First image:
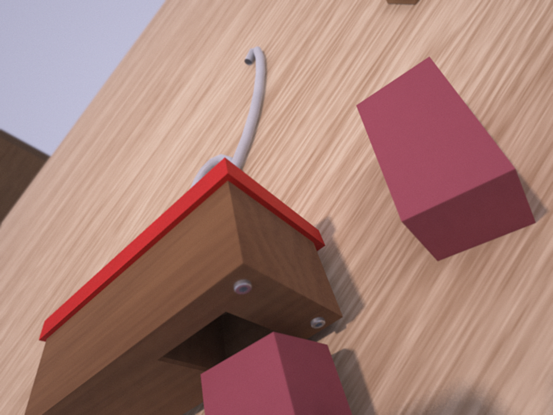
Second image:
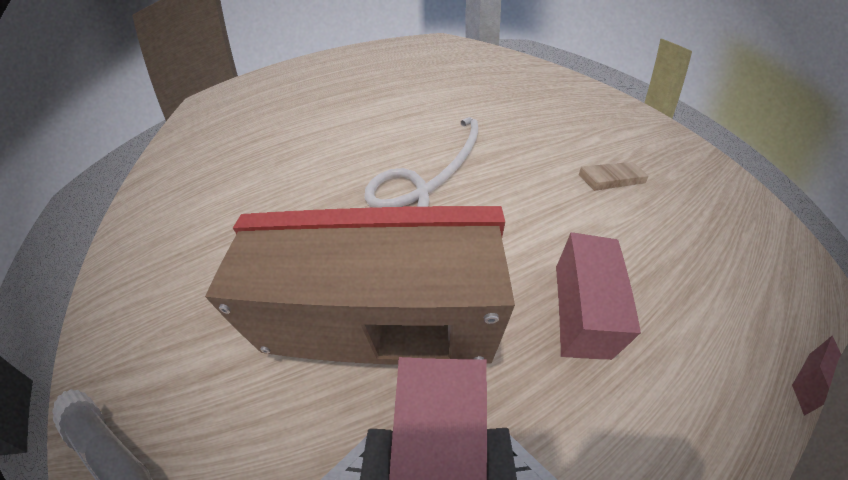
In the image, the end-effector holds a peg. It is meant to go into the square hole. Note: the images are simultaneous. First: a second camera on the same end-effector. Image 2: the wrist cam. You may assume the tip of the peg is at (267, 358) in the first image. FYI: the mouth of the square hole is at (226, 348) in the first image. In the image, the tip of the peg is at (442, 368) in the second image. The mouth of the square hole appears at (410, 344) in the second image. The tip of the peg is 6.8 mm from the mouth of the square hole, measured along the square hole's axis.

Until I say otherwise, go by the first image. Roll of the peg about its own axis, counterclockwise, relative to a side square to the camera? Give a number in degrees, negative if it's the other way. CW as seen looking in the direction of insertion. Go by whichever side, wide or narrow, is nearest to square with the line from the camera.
36
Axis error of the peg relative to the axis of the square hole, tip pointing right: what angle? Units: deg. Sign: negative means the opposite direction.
-2
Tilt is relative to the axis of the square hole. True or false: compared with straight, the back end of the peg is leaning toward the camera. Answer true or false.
false
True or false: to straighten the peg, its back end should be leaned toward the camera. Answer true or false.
true
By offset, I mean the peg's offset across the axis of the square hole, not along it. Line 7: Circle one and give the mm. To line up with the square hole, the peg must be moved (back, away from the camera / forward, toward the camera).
Back, away from the camera, 3.4 mm
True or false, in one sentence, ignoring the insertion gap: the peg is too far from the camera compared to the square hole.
False, it is not too far from the camera.
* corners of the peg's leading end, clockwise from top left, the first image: (200, 374), (273, 331), (327, 344), (262, 379)
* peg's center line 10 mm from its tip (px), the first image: (276, 400)
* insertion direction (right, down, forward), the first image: [-0.21, -0.65, 0.73]
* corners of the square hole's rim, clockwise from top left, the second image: (363, 325), (451, 326), (448, 358), (378, 357)
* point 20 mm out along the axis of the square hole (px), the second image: (407, 406)
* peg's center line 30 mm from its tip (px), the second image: (438, 463)
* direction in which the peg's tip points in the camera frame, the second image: [0.04, -0.80, 0.60]
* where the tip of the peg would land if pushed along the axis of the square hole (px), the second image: (442, 349)
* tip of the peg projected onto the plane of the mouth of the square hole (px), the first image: (262, 334)
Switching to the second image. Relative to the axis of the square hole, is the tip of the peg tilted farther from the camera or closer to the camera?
closer
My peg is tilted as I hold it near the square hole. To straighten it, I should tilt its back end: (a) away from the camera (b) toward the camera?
b
